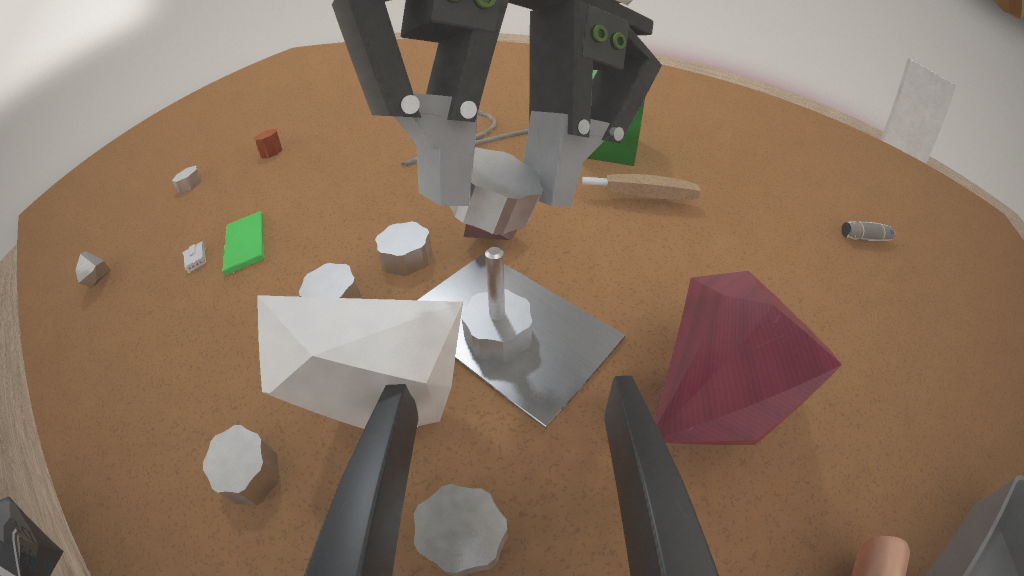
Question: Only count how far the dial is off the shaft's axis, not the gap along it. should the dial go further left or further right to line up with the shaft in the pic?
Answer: further right
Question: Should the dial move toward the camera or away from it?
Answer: toward
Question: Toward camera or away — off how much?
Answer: 2.8 mm away from the camera.
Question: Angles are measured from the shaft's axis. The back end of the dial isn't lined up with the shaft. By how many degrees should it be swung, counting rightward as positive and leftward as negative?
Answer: -19°
